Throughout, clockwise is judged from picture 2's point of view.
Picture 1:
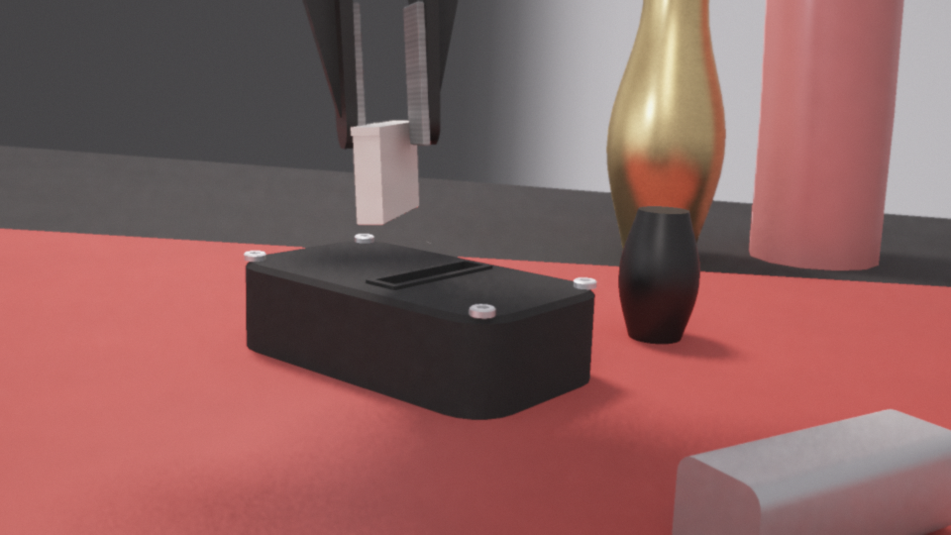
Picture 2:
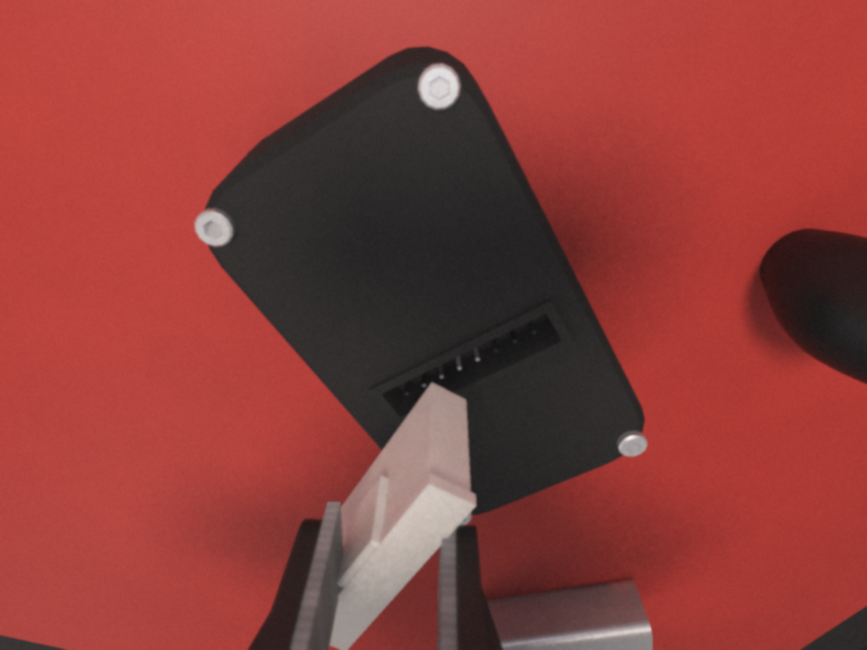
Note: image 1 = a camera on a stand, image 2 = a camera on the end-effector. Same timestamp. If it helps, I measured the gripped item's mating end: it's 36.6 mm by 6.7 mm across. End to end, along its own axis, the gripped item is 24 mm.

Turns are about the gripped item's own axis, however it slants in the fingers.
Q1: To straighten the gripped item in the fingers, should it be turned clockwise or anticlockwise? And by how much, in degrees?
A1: Anticlockwise, 29°
